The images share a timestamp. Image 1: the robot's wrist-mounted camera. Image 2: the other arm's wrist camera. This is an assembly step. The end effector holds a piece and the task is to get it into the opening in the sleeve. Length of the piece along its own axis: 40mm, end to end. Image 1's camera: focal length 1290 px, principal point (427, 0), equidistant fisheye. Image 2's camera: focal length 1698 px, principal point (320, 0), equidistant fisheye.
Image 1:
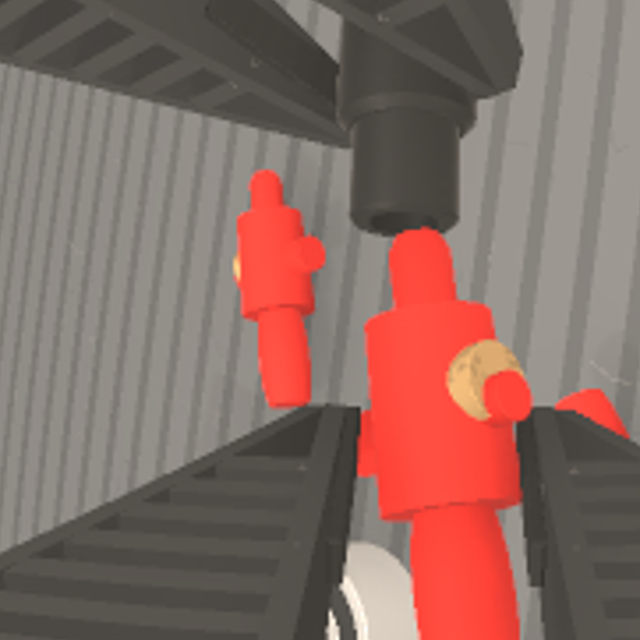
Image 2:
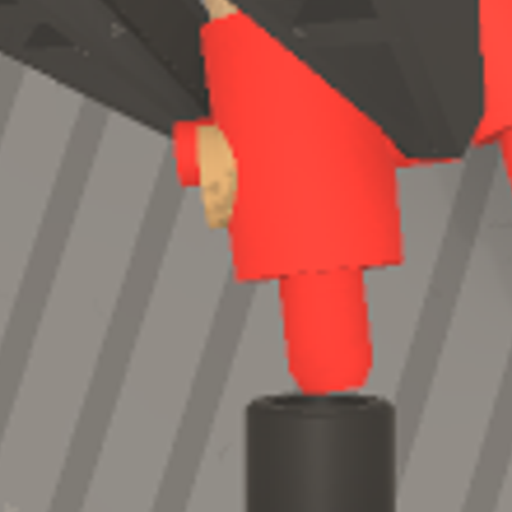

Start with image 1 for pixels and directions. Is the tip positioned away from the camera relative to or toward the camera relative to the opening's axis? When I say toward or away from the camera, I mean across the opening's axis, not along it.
away

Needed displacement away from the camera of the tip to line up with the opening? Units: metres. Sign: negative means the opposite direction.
-0.002

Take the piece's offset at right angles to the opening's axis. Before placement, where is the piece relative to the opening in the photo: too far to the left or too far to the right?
It's too far to the right.

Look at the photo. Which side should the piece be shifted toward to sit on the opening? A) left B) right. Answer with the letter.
A

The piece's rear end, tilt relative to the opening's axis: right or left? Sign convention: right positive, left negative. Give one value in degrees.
+8

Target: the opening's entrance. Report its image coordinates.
(403, 223)

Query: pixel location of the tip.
(417, 236)

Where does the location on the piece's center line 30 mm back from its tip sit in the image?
(461, 571)

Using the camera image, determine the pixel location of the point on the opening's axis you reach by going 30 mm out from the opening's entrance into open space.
(395, 567)

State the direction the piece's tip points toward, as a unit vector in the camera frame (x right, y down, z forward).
[-0.12, -0.87, 0.48]

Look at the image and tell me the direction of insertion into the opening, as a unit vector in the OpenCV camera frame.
[0.02, -0.88, 0.47]

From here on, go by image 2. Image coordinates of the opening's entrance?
(320, 401)

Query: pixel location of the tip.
(333, 390)

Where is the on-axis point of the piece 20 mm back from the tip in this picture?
(298, 90)

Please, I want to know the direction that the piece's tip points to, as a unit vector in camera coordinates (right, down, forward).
[0.12, 0.98, -0.18]

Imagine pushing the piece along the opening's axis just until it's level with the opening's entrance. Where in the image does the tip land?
(333, 396)

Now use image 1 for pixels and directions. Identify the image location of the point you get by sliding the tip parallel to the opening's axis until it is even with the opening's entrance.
(417, 231)

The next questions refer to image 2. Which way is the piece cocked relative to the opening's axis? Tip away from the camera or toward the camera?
toward
